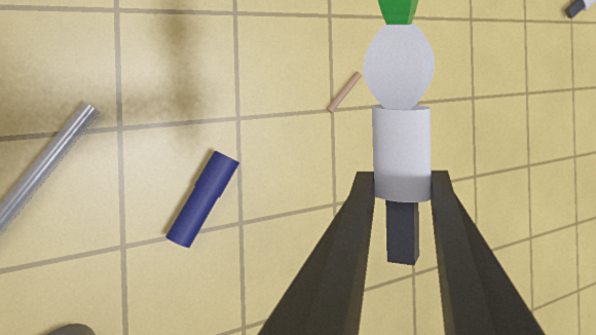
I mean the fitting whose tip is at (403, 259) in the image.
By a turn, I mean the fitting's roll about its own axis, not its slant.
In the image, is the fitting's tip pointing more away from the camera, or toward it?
away
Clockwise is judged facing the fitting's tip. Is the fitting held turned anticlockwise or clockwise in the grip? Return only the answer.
anticlockwise
